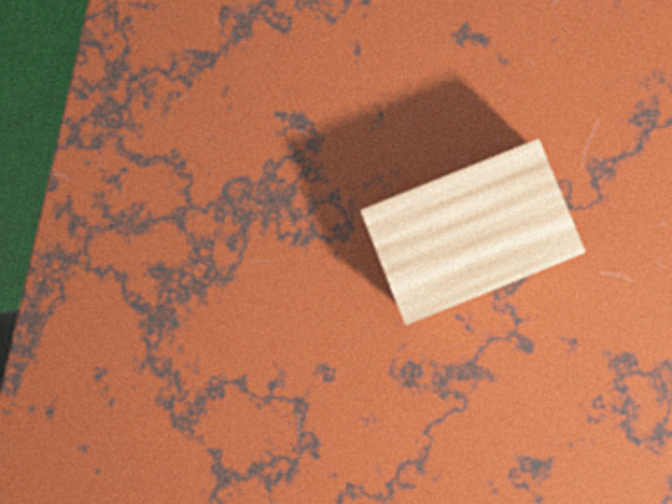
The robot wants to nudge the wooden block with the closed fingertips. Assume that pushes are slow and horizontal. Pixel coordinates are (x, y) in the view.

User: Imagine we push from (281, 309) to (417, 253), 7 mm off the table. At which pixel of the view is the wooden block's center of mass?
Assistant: (473, 231)

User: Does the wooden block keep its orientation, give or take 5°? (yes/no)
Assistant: yes
